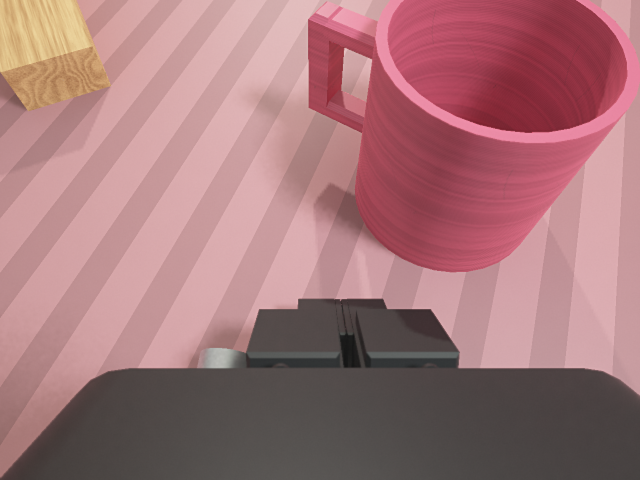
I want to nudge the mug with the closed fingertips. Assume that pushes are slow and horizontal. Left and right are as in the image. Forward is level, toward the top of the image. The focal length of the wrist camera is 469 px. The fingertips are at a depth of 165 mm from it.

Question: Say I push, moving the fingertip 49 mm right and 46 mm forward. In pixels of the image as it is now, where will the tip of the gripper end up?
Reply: (458, 217)

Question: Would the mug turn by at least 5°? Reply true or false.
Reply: true
